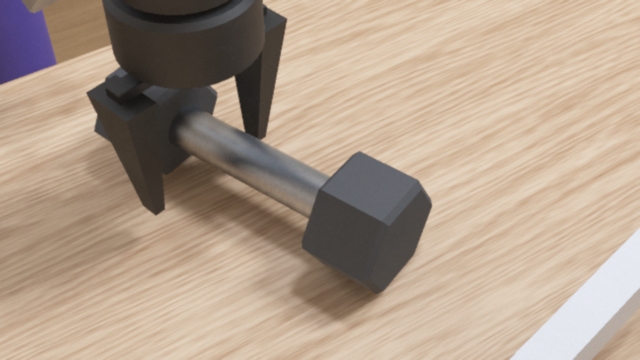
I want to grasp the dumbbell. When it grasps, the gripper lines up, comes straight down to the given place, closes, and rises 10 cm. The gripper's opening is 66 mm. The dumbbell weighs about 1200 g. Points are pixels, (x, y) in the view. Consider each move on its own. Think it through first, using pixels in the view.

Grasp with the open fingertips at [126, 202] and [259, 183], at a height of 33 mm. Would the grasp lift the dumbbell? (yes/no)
Way in: a finger hits the dumbbell at [269, 168].
Answer: no

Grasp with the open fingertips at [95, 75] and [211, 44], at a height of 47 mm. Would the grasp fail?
Way in: clear.
The fingers overlap it by 8 mm from their tips.
They meet a corner or a slope.
That's too steep for friction to hold.
Answer: Yes.
